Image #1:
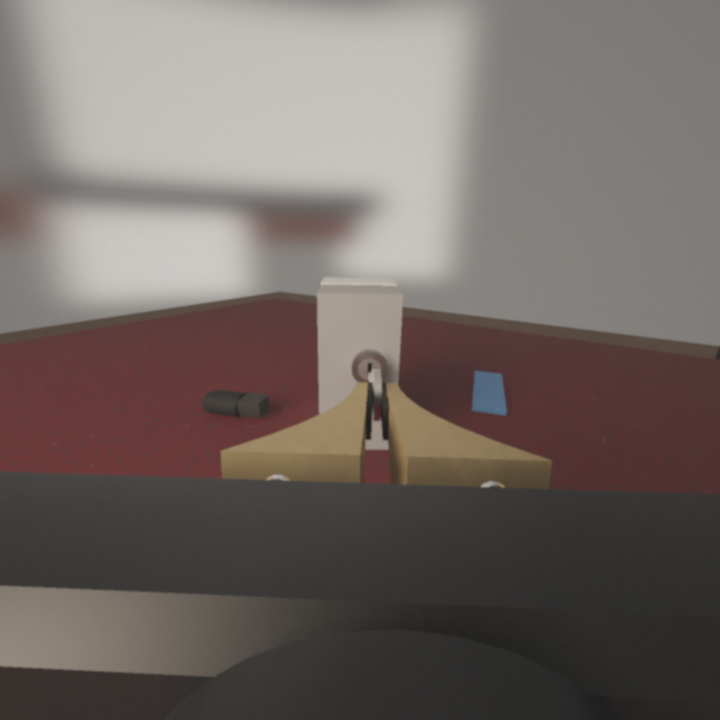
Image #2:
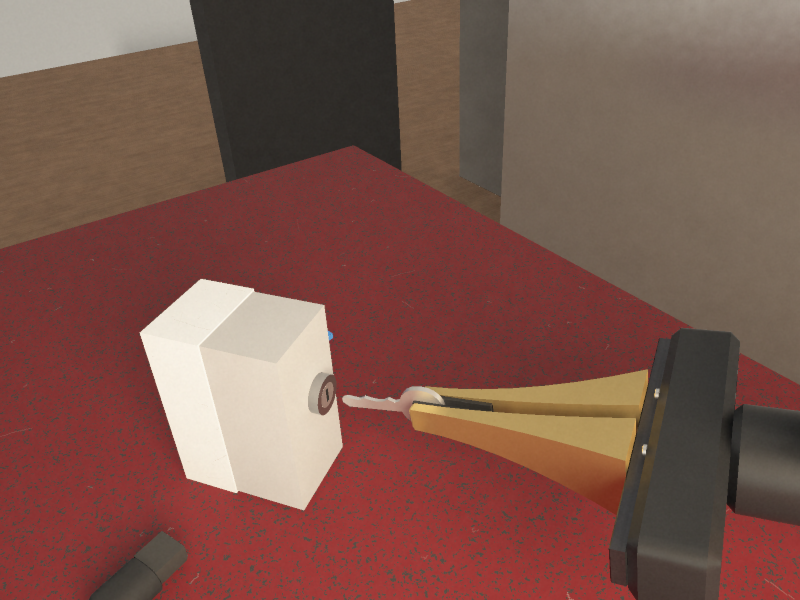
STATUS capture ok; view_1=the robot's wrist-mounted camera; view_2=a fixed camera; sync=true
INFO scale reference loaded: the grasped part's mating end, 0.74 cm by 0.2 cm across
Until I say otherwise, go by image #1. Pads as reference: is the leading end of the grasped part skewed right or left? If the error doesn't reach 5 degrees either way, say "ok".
ok
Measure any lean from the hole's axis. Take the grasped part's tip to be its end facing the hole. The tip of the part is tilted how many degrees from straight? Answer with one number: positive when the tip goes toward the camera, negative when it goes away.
-9°
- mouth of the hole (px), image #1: (369, 369)
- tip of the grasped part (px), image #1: (370, 375)
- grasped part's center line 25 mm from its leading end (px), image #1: (373, 385)
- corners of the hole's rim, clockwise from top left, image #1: (367, 363), (371, 363), (371, 375), (367, 375)
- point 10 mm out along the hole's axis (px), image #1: (370, 375)
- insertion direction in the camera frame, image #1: [-0.02, -0.32, 0.95]
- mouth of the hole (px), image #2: (327, 394)
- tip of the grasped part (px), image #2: (343, 398)
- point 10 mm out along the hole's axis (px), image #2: (345, 399)
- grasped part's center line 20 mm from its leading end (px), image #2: (379, 402)
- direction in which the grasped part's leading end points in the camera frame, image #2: [-0.91, -0.03, 0.41]
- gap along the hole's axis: 9.1 mm
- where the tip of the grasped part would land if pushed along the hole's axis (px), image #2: (327, 395)
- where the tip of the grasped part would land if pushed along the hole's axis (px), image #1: (369, 369)
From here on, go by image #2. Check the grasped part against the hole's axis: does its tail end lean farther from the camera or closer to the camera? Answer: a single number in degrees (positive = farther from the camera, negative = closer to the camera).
-7
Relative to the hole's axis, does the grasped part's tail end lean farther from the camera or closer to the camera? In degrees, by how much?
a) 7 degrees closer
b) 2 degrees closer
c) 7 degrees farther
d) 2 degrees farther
a
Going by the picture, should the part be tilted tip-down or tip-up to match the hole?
tip-up
